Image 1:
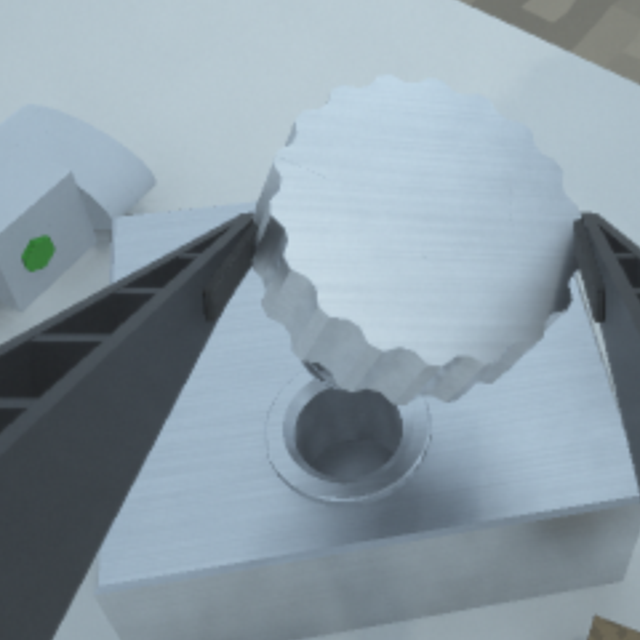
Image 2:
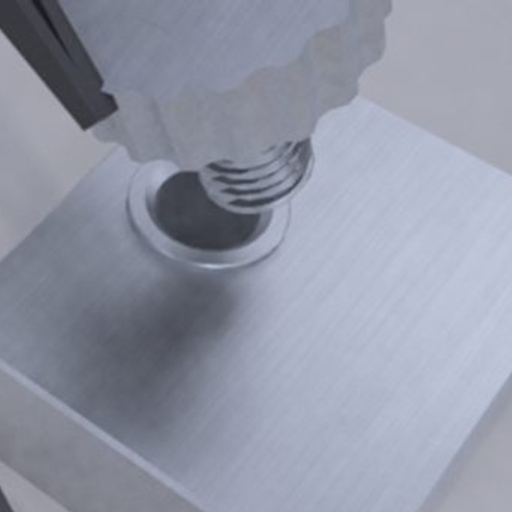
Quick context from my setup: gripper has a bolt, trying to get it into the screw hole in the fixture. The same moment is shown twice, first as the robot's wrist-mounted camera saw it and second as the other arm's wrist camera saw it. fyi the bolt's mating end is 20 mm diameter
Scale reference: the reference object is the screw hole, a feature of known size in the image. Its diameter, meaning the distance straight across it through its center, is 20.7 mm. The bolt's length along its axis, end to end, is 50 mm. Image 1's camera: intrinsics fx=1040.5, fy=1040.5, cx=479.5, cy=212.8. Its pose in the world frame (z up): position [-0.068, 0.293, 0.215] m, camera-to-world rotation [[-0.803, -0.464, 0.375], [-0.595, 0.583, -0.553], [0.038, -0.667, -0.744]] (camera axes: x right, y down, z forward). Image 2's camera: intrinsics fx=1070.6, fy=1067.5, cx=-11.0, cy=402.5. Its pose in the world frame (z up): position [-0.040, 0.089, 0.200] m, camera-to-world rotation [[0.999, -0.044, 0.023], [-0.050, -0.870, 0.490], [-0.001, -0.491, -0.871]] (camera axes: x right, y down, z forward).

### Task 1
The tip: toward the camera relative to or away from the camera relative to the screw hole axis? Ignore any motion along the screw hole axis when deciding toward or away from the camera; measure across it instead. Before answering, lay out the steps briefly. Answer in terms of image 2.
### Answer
Image 2: tip at [256, 168], screw hole at [209, 201]
Image 1: tip at [345, 342], screw hole at [348, 423]
Let g be the gap along the axis, d the offset away from image 2's camera, and s the offset to the right in image 2
s ≈ 6.7 mm
In image 2 it looks 7.3 mm out along the axis: 0.66 g + 0.75 d - 0.02 s = 7.3
In image 1 it looks 1.2 mm across the axis (right is positive): -0.93 d - 0.37 s = 1.2
Solving: g = 15.8 mm, d = -4.0 mm
Final answer: Toward
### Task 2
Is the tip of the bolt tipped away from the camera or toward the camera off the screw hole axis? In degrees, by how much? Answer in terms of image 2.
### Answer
11° away
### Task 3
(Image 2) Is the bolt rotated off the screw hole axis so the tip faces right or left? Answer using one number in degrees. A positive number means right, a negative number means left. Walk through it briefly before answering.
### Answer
Tip at [256, 168]
30 mm back along its center line: [226, 55]
If it were straight, that would be at [299, 35]
The difference has a component of 64.1 px left
At about 6.63 px/mm, that's 64.1 / 6.63 = 9.7 mm
Its top leans asin(9.7 / 30) = 19° that way, so its tip points right
Final answer: 19
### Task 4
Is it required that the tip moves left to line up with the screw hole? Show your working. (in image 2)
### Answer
Tip at [256, 168], screw hole at [209, 201]
Gap along the axis ≈ 15.6 mm
Pushed straight in, it lands at [239, 225]
Its miss has a component of 35.7 px right
Scale that way ≈ 5.31 px/mm
Offset = 35.7 / 5.31 = 6.7 mm
Final answer: Yes
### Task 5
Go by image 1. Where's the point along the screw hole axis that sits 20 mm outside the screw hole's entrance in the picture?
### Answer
[341, 365]
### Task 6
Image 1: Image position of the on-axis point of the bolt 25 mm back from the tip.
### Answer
[384, 284]
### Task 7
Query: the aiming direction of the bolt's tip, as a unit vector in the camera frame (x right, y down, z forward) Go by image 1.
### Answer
[-0.36, 0.48, 0.80]
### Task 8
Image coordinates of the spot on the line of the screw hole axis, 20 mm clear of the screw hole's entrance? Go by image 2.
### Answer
[229, 126]
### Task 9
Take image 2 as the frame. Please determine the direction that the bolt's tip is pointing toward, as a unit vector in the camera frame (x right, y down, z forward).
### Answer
[0.37, 0.39, 0.84]
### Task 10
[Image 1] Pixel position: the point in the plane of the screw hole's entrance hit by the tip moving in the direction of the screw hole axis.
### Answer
[350, 388]
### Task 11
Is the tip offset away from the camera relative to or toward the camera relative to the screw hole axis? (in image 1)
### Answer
Away
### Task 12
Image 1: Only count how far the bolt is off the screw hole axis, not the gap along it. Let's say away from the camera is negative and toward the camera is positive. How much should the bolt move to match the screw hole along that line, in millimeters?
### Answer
+7.7 mm
